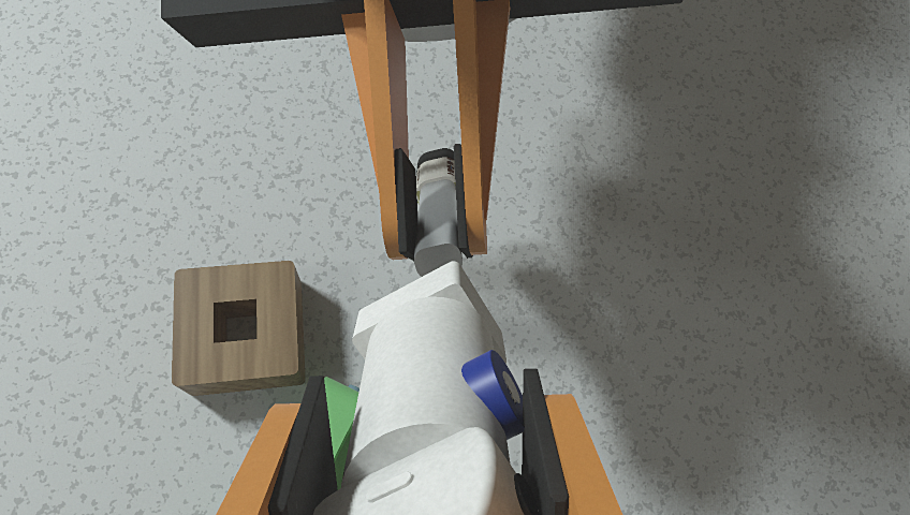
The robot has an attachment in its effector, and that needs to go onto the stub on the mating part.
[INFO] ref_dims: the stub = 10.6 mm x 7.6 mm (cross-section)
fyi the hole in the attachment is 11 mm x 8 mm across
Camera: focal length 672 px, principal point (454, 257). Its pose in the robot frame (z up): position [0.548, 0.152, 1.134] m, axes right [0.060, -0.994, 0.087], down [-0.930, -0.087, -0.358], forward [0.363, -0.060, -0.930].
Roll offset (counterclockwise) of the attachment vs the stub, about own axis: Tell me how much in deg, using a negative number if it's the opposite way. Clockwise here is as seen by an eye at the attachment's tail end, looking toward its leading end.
16

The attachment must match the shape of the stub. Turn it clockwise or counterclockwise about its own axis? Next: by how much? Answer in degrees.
16 degrees clockwise

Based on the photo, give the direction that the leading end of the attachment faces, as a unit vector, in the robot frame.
[0.70, 0.00, -0.72]

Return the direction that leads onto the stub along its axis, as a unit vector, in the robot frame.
[0.70, 0.00, -0.72]

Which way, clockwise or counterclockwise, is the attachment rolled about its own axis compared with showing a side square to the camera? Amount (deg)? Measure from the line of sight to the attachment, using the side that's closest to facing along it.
32 degrees counterclockwise

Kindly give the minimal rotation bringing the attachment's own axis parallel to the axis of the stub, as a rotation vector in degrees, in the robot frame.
[0, 0, 0]

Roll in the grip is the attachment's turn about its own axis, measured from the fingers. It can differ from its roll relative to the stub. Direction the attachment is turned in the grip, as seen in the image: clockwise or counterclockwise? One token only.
counterclockwise

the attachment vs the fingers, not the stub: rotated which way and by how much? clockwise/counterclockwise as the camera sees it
counterclockwise, 28°
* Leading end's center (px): (430, 323)
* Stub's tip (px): (438, 261)
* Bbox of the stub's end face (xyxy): [414, 243, 462, 278]
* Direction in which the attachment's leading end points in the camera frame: [-0.02, -0.39, 0.92]
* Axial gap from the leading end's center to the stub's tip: 27.8 mm
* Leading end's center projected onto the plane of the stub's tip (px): (432, 263)
